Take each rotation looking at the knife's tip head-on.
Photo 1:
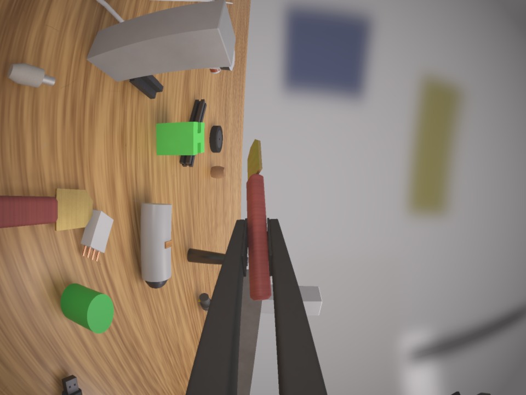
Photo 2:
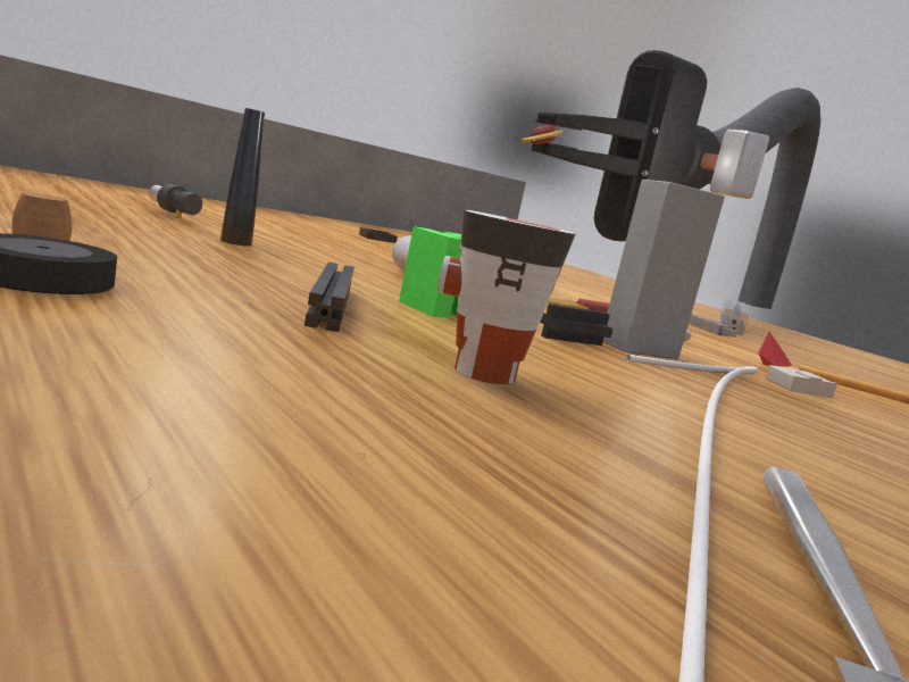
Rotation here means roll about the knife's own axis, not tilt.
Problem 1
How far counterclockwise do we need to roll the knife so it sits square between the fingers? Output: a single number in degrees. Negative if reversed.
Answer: -22.0
